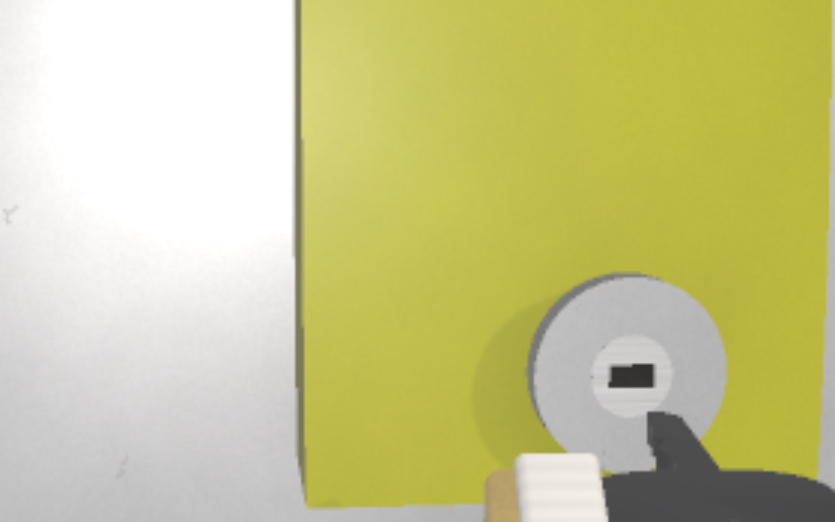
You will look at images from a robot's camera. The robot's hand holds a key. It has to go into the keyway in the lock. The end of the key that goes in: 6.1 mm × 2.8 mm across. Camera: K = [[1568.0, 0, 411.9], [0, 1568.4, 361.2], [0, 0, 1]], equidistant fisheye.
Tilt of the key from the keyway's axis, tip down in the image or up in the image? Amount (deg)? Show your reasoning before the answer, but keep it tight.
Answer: Tip at (653, 421)
30 mm back along its center line: (693, 481)
If it were straight, that would be at (721, 475)
The difference has a component of 4.7 px down in the image
At about 8.57 px/mm, that's 4.7 / 8.57 = 0.5 mm
Its rear end leans asin(0.5 / 30) = 1° that way, so its tip points up in the image
=> up, 1°

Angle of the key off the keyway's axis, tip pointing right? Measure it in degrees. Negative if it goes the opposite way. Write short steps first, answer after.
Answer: Tip at (653, 421)
30 mm back along its center line: (693, 481)
If it were straight, that would be at (721, 475)
The difference has a component of 27.5 px left
At about 8.41 px/mm, that's 27.5 / 8.41 = 3.3 mm
Its rear end leans asin(3.3 / 30) = 6° that way, so its tip points right
=> +6

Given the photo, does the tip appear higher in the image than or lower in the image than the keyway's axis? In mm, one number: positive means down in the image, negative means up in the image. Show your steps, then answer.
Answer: Tip at (653, 421), keyway at (631, 376)
Gap along the axis ≈ 21.4 mm
Pushed straight in, it lands at (615, 391)
Its miss has a component of 14.6 px down in the image
Scale that way ≈ 6.8 px/mm
Offset = 14.6 / 6.8 = 2.1 mm
=> +2.1
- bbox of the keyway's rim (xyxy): [608, 364, 654, 388]
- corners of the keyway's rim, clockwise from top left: (609, 365), (654, 364), (654, 387), (608, 388)
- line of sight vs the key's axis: 16°
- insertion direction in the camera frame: [-0.11, -0.17, 0.98]
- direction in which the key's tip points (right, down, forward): [0.00, -0.19, 0.98]
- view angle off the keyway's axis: 18°
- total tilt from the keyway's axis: 6°
